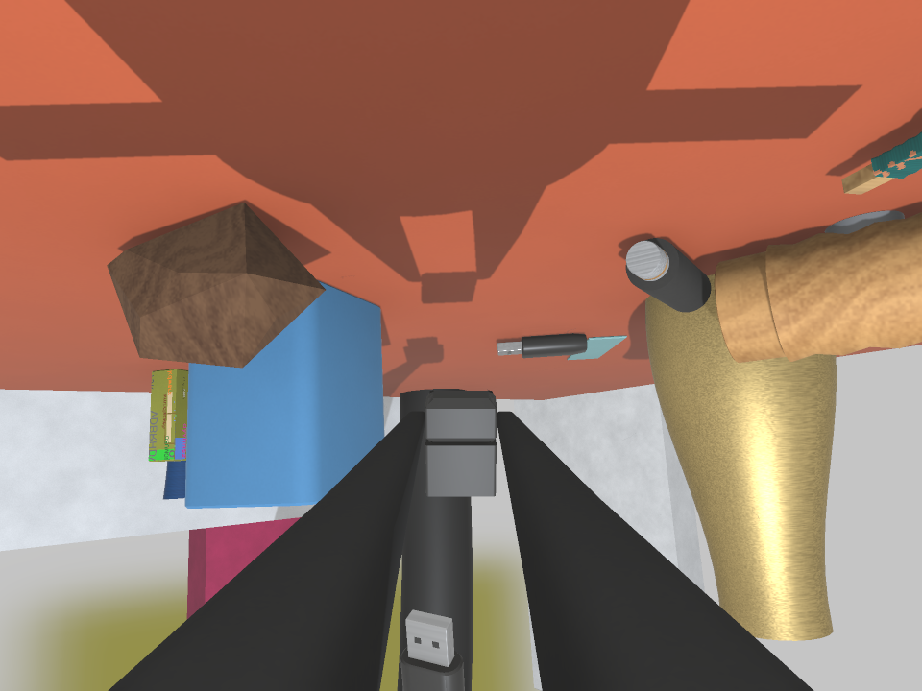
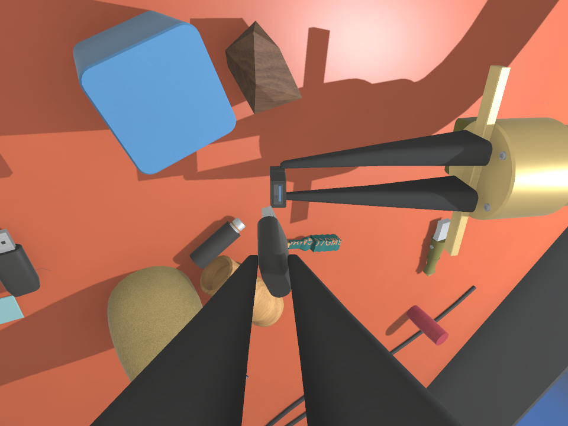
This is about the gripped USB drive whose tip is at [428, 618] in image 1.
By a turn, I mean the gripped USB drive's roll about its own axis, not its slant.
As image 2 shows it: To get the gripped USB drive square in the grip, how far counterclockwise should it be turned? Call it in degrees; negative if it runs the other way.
-21
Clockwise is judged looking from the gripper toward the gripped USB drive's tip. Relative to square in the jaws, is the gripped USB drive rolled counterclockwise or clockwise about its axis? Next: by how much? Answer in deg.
Counterclockwise, 21 degrees
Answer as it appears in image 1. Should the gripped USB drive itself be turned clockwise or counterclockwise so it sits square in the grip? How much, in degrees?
Counterclockwise, 21 degrees
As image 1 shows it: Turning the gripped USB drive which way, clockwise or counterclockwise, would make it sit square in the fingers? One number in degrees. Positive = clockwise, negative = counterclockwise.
-21
